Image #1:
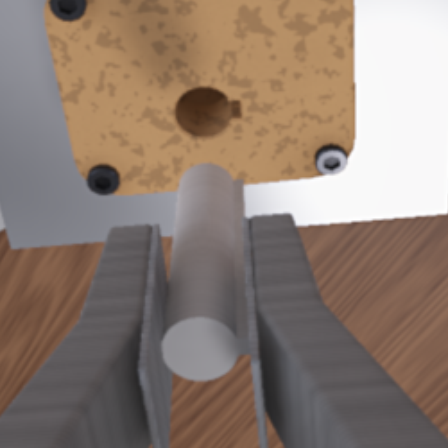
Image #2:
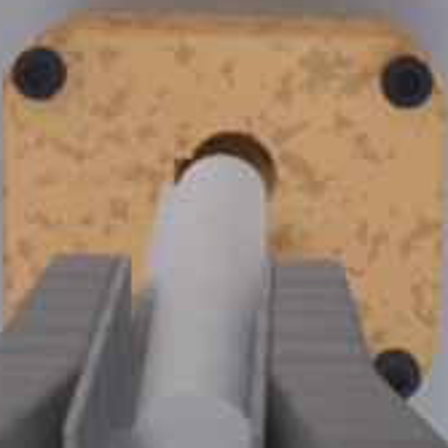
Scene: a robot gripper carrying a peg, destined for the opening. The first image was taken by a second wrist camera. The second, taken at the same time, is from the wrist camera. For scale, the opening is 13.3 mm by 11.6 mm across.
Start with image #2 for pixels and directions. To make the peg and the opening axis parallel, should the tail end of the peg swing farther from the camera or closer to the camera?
Closer
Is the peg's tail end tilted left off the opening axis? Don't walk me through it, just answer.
No
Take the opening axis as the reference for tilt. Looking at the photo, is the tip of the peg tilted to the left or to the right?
To the left.
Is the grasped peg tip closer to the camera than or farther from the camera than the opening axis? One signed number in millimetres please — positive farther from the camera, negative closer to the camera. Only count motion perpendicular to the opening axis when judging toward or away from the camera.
-3
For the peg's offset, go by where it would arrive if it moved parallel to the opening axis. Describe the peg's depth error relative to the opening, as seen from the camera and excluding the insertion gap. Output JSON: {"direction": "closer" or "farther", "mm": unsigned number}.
{"direction": "closer", "mm": 3}
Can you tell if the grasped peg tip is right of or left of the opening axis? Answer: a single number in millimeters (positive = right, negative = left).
-1
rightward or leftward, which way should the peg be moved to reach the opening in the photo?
rightward
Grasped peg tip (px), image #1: [206, 188]
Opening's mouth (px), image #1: [203, 113]
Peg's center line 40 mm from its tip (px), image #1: [201, 319]
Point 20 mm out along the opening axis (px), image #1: [204, 170]
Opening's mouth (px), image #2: [231, 176]
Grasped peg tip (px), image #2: [221, 196]
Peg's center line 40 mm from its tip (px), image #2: [198, 397]
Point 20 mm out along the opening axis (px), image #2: [222, 223]
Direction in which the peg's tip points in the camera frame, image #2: [0.01, -0.33, 0.94]
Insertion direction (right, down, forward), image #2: [0.02, -0.18, 0.98]
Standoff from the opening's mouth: 21 mm
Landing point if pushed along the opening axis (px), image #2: [231, 150]
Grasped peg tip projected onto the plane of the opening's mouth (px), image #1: [206, 128]
